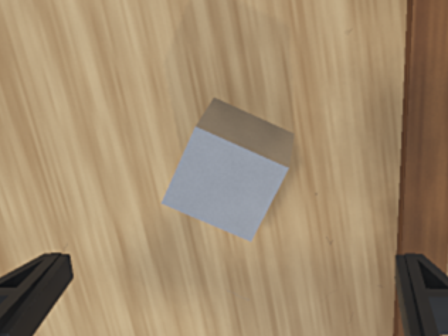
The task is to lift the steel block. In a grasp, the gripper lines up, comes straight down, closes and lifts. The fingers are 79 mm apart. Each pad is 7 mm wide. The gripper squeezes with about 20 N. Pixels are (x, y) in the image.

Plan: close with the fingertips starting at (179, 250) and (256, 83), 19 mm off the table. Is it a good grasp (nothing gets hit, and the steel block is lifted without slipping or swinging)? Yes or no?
Yes
